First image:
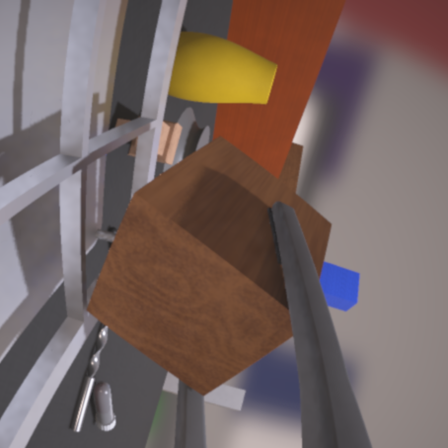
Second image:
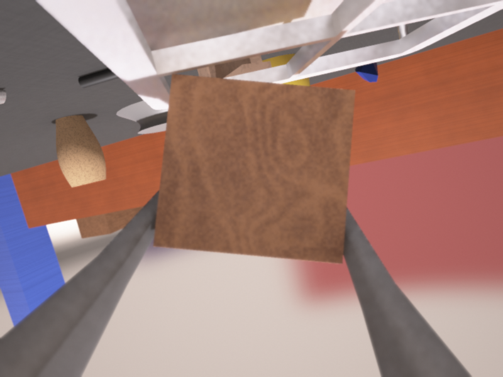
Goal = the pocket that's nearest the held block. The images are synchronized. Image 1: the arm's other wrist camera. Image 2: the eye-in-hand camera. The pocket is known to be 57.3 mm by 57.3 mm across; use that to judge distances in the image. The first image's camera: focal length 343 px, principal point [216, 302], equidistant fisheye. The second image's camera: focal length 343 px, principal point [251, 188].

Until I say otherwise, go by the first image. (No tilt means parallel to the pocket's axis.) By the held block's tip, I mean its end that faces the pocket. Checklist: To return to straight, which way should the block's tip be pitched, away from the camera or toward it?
The tip should be pitched 3° away from the camera.
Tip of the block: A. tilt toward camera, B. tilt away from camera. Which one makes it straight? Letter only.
B
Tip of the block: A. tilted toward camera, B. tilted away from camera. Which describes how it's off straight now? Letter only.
A
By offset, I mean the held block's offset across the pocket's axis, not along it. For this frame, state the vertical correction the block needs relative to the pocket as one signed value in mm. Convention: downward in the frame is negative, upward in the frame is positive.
-0.8 mm
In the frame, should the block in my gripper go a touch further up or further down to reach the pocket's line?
down
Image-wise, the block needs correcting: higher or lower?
Lower
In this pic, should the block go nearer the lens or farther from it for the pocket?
Farther
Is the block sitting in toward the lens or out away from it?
in
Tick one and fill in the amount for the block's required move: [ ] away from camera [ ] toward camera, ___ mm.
Away from camera, 8.0 mm
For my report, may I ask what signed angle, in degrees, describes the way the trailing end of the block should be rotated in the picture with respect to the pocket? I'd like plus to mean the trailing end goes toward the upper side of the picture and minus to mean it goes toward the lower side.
+22°
